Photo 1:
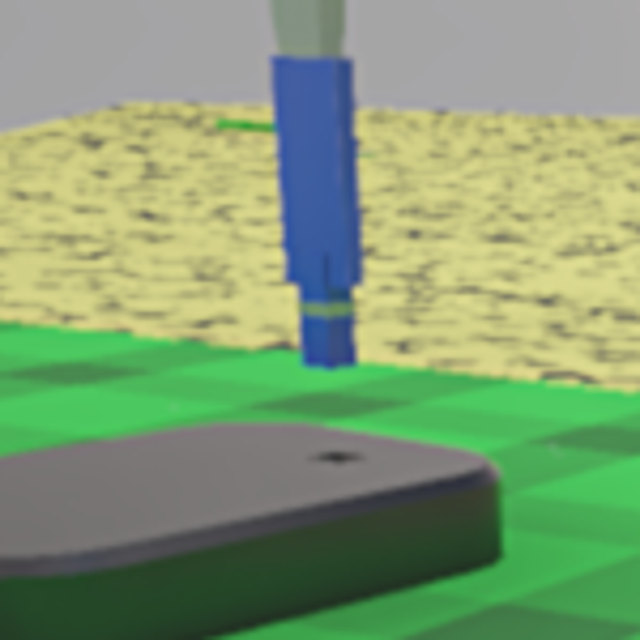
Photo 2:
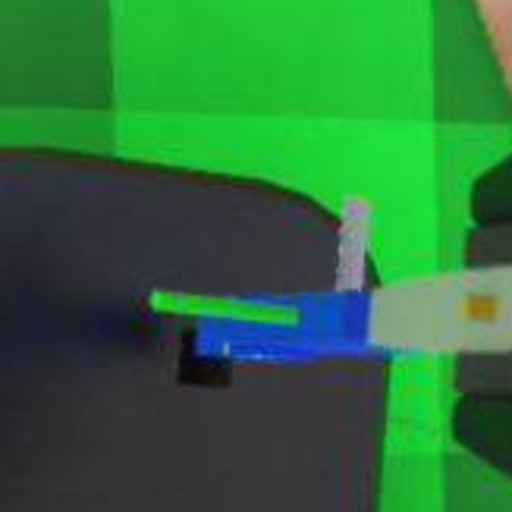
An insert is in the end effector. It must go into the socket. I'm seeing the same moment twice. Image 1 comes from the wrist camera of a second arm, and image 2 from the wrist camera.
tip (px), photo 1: [329, 367]
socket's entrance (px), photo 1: [338, 457]
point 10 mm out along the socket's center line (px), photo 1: [332, 349]
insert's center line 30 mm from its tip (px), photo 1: [309, 27]
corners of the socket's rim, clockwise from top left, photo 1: [307, 457], [337, 451], [368, 457], [338, 462]
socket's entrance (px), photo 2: [207, 357]
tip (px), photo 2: [223, 328]
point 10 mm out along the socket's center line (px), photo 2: [263, 358]
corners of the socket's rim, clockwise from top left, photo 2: [182, 326], [236, 332], [231, 388], [177, 383]
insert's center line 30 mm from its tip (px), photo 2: [431, 321]
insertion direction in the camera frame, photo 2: [-0.51, -0.03, 0.86]
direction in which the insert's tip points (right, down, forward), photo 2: [-0.51, -0.03, 0.86]
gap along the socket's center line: 8.0 mm
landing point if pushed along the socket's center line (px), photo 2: [180, 329]
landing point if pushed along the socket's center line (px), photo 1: [334, 451]

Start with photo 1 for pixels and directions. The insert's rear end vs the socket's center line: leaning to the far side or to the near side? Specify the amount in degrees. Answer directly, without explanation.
far side, 1 deg

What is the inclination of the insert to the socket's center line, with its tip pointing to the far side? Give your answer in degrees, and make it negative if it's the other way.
-1

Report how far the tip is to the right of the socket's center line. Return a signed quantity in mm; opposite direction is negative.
-0.3

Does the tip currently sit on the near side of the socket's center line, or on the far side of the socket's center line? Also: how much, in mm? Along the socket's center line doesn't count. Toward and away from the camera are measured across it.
far side, 2.8 mm

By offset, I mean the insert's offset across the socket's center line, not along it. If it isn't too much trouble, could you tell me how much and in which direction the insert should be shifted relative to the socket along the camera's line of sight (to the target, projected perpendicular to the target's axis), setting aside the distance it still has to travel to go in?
2.8 mm toward the camera

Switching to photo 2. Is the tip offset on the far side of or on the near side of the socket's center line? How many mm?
near side, 2.0 mm

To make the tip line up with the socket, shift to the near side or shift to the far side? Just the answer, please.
far side
